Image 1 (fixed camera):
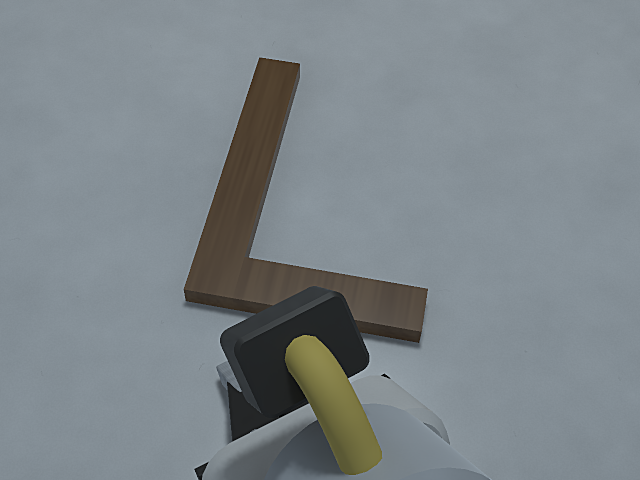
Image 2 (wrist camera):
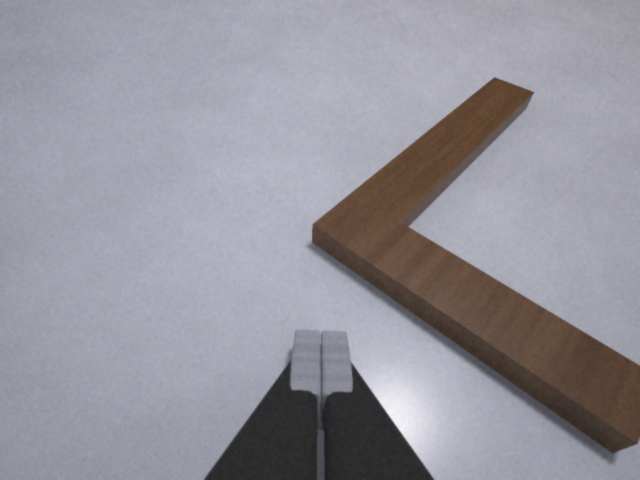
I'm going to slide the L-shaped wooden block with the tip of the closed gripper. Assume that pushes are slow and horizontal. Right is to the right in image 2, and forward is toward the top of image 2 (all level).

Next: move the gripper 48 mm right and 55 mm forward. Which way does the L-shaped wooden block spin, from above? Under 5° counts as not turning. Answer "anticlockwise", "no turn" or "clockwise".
no turn

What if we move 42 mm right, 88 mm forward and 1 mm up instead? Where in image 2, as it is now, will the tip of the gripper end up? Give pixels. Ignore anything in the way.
(409, 173)

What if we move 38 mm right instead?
(433, 346)
